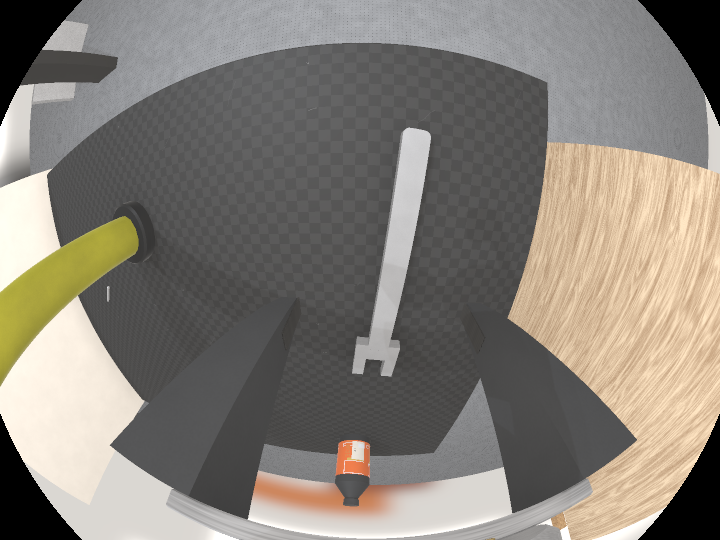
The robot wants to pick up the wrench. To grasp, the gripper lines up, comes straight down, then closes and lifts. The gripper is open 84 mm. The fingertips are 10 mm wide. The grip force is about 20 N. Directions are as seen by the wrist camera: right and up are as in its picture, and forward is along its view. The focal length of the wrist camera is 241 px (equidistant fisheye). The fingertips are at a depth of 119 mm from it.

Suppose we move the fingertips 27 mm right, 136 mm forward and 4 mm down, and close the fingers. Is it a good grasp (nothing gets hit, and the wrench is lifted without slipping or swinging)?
Yes
